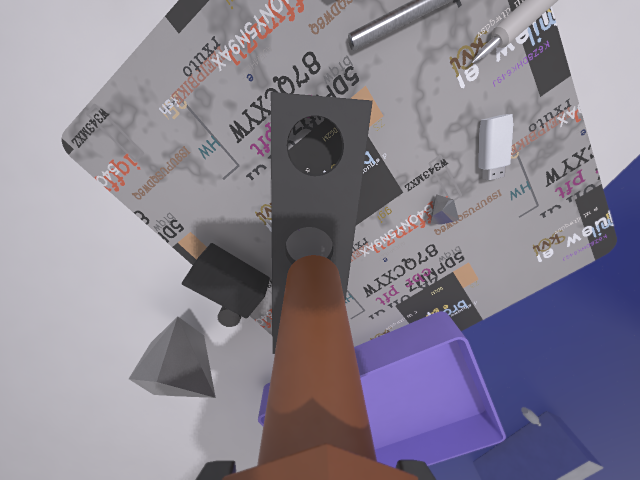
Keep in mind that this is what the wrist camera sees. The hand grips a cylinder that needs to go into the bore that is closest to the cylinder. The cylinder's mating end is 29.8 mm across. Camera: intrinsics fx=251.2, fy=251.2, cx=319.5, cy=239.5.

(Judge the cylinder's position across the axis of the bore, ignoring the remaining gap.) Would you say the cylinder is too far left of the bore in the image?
No

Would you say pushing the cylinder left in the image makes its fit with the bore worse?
No

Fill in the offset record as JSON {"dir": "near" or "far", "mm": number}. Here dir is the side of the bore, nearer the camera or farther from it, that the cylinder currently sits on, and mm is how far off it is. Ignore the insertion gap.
{"dir": "far", "mm": 9}
